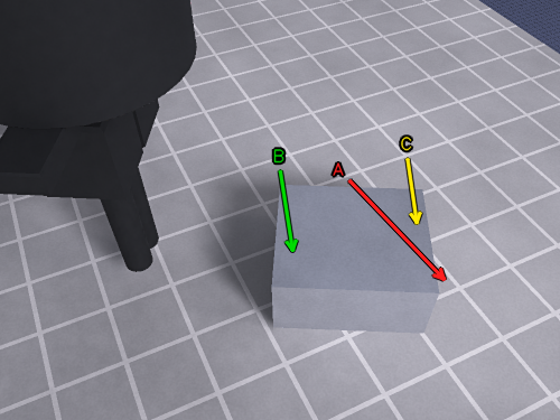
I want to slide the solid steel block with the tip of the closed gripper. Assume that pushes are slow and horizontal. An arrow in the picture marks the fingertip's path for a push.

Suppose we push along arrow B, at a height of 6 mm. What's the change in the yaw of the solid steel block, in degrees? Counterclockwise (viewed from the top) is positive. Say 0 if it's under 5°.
31
